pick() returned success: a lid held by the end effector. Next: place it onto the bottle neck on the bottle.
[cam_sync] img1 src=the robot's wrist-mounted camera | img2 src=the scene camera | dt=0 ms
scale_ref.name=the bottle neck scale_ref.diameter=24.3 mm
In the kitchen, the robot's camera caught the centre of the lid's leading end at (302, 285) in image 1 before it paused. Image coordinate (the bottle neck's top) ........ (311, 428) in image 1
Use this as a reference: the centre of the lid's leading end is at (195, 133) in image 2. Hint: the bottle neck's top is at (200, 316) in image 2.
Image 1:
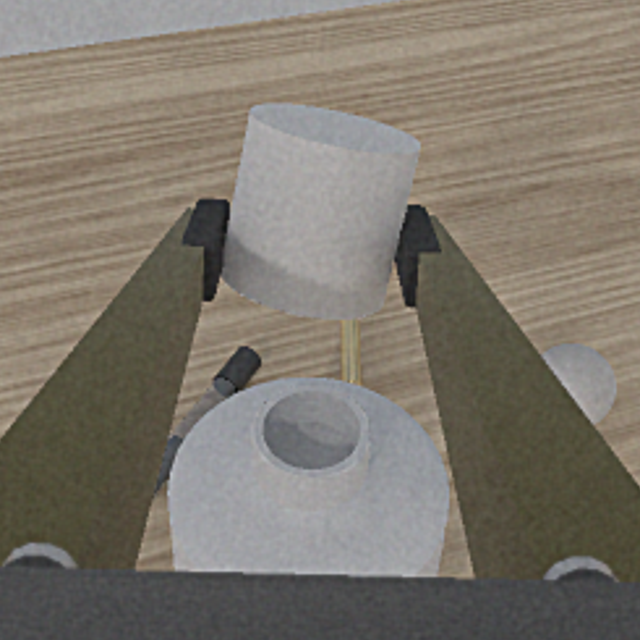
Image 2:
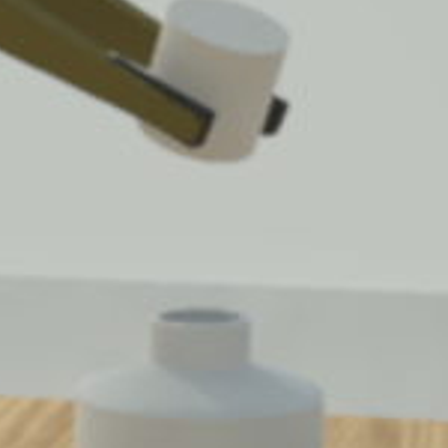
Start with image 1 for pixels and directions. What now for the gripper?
Tilt the lid's top 10° left and 24° towards the camera, pivoting on its lower end. Shift the lid 2.8 mm right and 3.7 mm away from the camera. Then slide it straight on.
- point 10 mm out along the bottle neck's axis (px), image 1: (313, 396)
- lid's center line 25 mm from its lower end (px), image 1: (331, 147)
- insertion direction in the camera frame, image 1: [-0.04, 0.77, 0.63]
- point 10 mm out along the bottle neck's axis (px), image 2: (200, 275)
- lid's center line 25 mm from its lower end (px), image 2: (224, 38)
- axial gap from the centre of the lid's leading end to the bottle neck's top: 43.6 mm
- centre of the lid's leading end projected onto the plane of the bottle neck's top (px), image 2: (192, 313)
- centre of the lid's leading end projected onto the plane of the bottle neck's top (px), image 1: (297, 443)
